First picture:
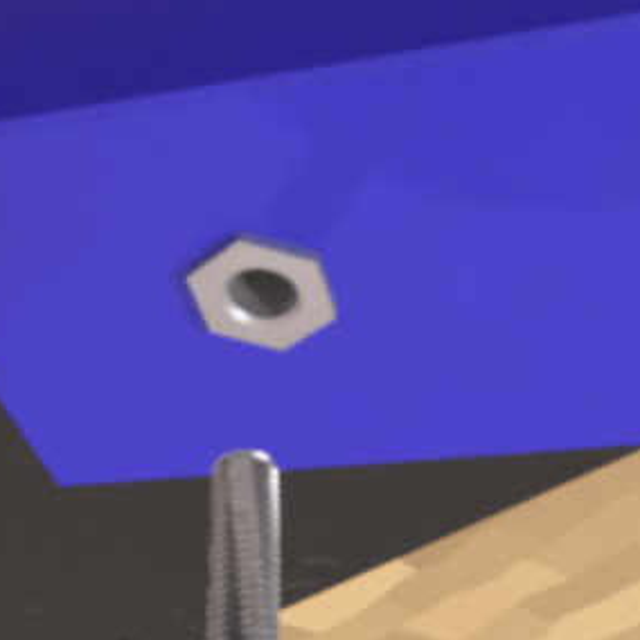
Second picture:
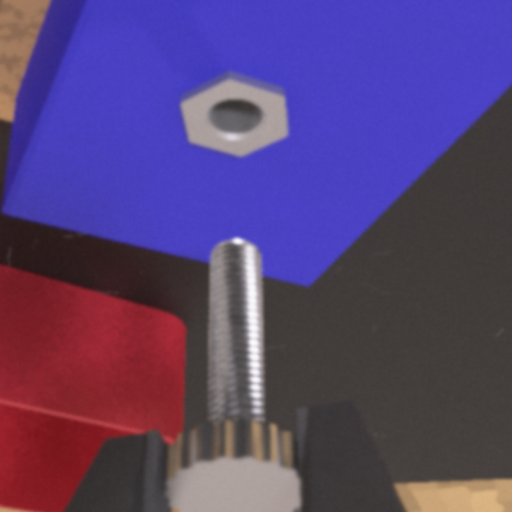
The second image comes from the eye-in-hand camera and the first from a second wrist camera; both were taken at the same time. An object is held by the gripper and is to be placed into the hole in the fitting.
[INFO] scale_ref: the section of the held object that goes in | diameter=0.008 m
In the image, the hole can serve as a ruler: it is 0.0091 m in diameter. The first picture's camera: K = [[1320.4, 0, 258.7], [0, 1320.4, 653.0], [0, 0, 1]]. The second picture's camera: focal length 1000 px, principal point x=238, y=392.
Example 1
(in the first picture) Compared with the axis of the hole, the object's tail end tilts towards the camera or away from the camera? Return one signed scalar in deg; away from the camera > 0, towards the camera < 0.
-7

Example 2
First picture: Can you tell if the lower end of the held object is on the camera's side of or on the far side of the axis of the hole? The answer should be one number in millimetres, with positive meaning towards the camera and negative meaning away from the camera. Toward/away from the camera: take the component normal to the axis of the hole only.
1.3

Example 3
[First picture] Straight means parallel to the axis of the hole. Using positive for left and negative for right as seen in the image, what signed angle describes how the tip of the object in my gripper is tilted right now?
7°

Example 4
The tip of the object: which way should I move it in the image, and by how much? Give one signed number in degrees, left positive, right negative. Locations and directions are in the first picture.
-7°
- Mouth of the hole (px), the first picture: x=261, y=298
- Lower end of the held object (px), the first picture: x=244, y=470
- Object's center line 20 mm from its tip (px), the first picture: x=244, y=607
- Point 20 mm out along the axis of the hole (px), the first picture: x=240, y=421
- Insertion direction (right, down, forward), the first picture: [0.13, -0.87, 0.47]
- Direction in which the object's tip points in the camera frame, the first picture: [0.00, -0.83, 0.56]
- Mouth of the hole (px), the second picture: x=235, y=119
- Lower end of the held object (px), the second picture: x=235, y=254
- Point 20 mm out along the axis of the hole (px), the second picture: x=234, y=219
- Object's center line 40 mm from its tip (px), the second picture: x=236, y=480
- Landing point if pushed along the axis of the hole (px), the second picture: x=236, y=112
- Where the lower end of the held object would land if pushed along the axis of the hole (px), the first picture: x=273, y=293
